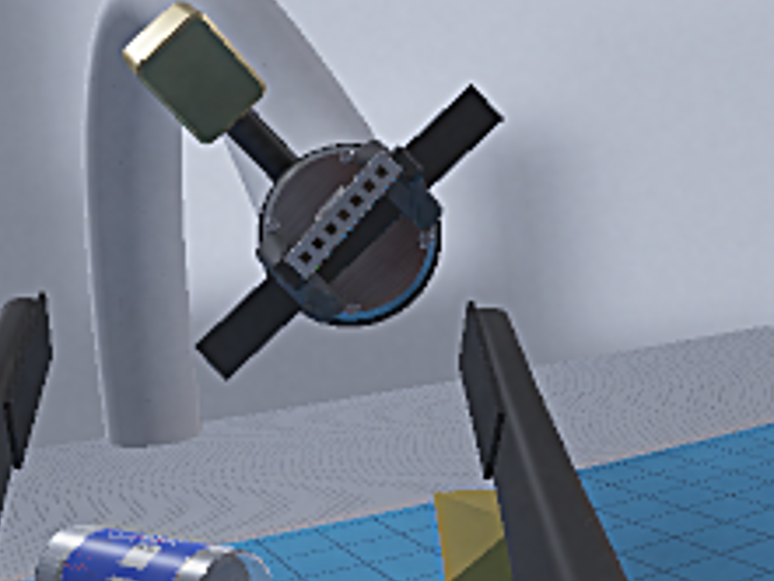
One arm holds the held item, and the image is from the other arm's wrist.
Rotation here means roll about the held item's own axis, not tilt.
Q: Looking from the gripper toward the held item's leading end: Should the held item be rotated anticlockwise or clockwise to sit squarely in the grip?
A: Anticlockwise
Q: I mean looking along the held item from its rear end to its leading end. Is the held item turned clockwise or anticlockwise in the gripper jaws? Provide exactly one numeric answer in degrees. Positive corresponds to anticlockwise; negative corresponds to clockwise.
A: -5
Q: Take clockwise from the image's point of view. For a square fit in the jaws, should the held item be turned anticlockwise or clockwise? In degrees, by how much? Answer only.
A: 5° clockwise
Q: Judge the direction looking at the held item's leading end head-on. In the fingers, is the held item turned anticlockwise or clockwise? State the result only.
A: Anticlockwise
